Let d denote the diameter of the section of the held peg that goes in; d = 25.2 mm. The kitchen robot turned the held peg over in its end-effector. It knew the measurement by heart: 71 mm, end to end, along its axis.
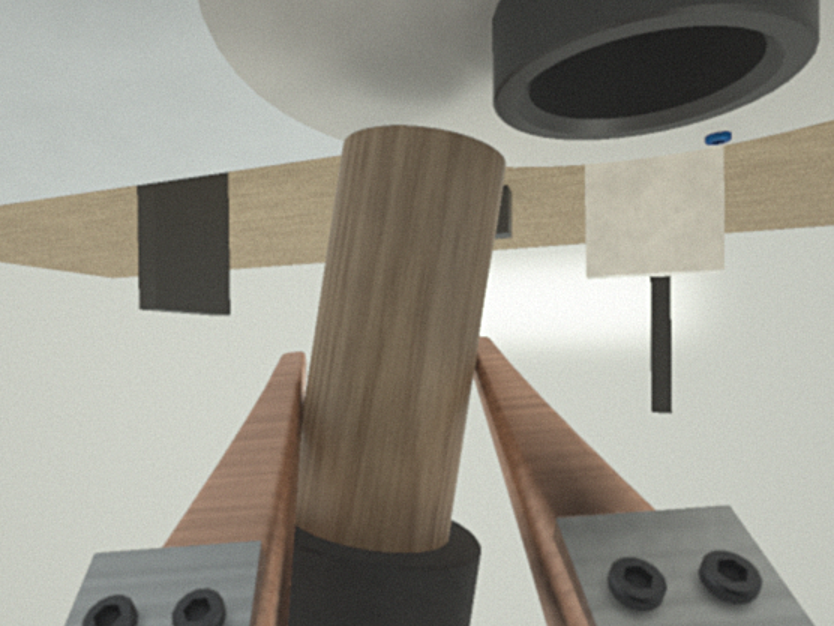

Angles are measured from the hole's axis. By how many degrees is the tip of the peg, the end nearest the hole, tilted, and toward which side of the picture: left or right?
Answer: 9° to the right

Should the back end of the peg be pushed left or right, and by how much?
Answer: Right, 9°

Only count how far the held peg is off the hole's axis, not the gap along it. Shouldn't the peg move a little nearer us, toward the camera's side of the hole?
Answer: Yes

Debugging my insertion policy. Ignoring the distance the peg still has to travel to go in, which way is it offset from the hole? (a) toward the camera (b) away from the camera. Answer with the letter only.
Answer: b

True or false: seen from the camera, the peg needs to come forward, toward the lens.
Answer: True

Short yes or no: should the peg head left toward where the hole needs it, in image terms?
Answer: No

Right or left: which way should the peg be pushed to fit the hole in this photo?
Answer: It should be pushed to the right.
